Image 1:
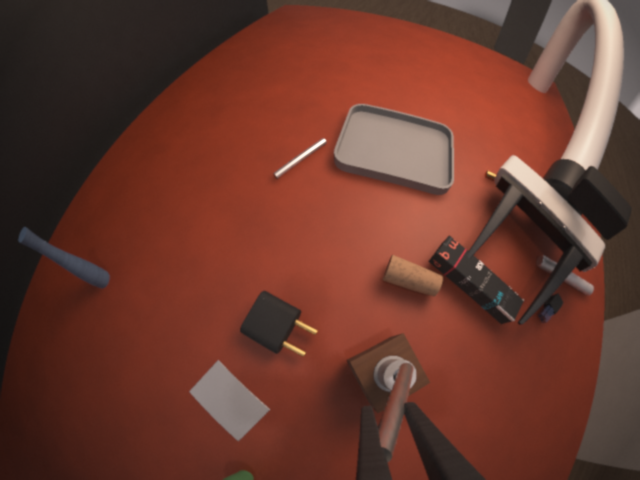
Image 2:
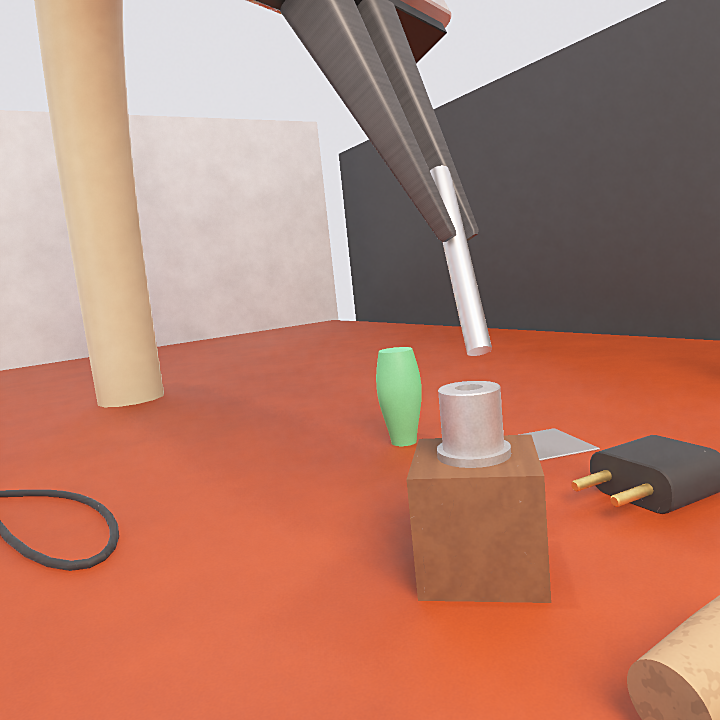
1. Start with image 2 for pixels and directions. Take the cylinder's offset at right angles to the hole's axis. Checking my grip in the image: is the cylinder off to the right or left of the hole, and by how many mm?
Right, 4.1 mm

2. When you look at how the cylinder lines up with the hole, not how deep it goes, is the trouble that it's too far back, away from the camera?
No

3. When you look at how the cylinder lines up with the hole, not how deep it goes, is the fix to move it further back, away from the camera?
Yes

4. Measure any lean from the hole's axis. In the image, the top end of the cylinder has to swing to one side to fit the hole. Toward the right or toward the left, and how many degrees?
Toward the right, 7.7°

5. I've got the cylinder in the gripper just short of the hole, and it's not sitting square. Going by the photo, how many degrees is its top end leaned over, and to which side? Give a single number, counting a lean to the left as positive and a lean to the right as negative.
7.7°

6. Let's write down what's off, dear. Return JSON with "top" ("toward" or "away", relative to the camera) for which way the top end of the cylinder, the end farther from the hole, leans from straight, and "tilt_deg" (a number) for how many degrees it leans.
{"top": "away", "tilt_deg": 29.0}

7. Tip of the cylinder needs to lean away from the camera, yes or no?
Yes
